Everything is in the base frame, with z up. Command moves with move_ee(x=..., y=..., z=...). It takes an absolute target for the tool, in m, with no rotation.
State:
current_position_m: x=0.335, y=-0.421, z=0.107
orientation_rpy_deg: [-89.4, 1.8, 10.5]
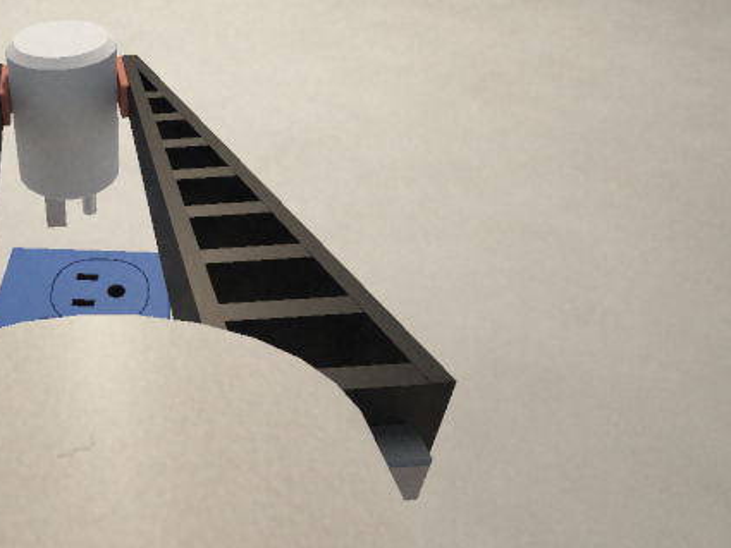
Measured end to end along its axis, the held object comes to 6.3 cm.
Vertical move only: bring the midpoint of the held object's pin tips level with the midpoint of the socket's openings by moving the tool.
move_ee(x=0.335, y=-0.421, z=0.073)
